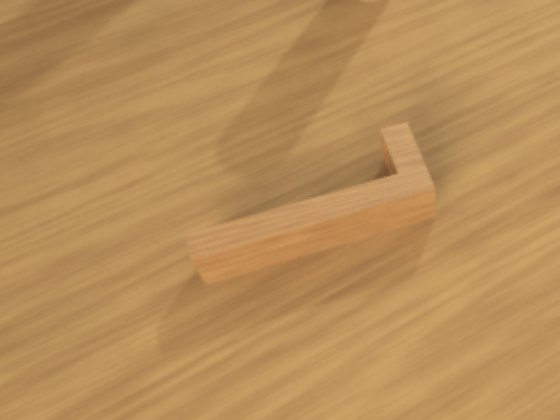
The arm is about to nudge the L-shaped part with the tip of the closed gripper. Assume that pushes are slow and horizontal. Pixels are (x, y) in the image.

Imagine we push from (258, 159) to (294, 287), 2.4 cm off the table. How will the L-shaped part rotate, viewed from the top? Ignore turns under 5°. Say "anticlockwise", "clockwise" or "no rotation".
anticlockwise
